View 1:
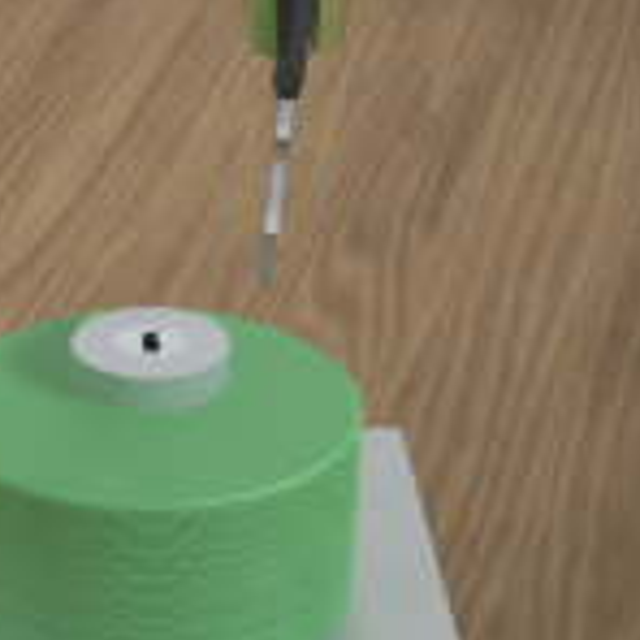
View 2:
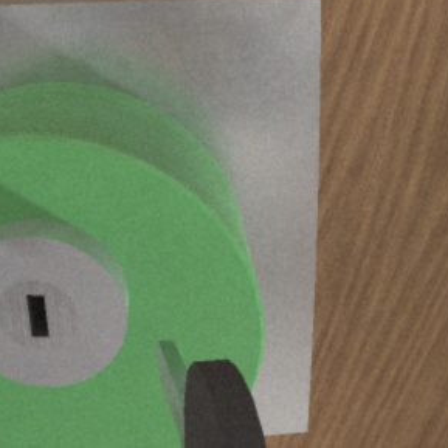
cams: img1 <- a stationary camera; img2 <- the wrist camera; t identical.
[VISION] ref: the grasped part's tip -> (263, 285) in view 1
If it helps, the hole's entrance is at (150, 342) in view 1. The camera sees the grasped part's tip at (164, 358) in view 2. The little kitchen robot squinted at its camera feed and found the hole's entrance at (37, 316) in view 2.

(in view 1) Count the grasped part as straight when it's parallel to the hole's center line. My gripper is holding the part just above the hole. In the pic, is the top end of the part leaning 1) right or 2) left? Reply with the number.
1
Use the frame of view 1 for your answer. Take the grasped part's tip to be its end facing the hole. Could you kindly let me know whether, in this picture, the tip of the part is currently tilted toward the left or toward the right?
The tip is tilted toward the left.
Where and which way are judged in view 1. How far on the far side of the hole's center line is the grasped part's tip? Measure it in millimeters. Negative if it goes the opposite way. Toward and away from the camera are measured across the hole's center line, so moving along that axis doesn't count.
+0.8
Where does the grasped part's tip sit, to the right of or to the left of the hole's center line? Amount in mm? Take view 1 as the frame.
Right, 20.4 mm
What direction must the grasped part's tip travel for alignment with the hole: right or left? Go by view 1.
Left
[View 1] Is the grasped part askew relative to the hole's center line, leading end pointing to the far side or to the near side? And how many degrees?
Near side, 17°
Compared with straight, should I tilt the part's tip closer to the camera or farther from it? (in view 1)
Farther from the camera.
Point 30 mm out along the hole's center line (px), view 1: (151, 190)
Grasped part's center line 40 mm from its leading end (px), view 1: (289, 62)
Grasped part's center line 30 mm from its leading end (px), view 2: (195, 437)
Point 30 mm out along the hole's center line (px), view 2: (6, 432)
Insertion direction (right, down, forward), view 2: [-0.05, -0.17, 0.98]
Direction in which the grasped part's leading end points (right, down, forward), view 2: [-0.15, 0.12, 0.98]
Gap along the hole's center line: 11.4 mm
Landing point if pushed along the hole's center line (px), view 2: (163, 319)
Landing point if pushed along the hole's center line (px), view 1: (262, 341)
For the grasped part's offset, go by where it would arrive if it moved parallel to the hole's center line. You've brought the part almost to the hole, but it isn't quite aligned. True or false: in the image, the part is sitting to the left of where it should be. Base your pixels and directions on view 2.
False
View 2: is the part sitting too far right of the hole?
yes
